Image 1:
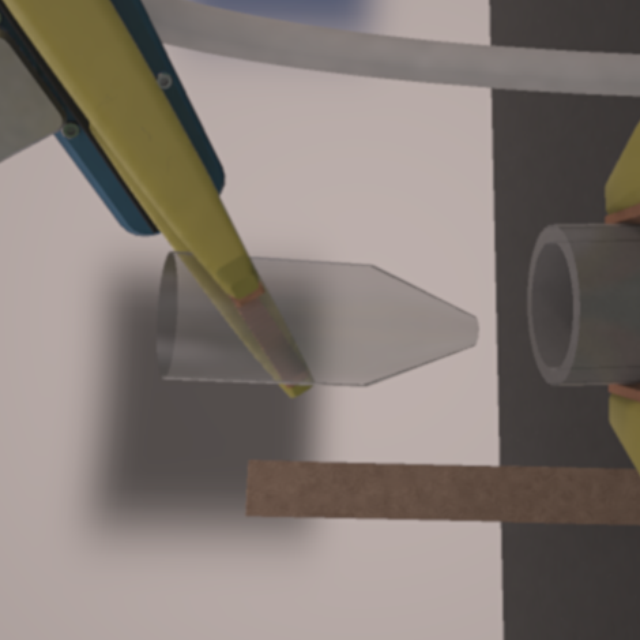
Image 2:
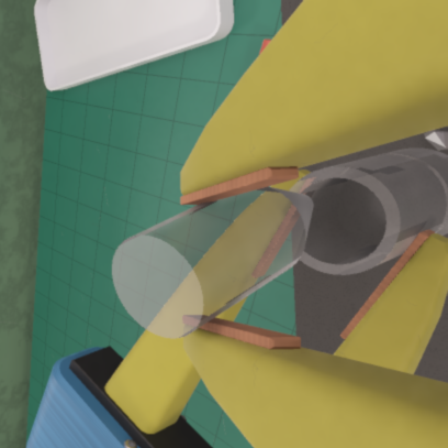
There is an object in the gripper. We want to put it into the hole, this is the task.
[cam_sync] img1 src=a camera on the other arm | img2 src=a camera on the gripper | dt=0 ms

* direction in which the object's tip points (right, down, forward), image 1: [0.99, 0.06, 0.14]
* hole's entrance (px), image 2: (334, 221)
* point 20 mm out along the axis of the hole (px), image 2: (287, 237)
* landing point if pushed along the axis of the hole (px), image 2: (328, 196)
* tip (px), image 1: (474, 331)
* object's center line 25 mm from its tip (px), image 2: (237, 240)
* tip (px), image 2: (301, 204)
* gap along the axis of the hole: 11.8 mm
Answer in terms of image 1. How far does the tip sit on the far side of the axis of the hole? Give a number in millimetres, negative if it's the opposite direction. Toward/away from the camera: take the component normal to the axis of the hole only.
4.8
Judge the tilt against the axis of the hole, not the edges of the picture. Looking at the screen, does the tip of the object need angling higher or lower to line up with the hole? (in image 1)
Higher
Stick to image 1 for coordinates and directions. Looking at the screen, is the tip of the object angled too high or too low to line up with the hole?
Too low
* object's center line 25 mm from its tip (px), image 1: (329, 323)
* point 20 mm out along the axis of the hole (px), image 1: (429, 308)
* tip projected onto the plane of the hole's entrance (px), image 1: (542, 329)
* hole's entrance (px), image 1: (550, 305)
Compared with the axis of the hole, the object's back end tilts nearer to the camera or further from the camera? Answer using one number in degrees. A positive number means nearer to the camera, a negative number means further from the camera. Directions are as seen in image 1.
7
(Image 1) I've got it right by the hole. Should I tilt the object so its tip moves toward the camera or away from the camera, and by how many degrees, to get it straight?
Tip toward the camera, 7°
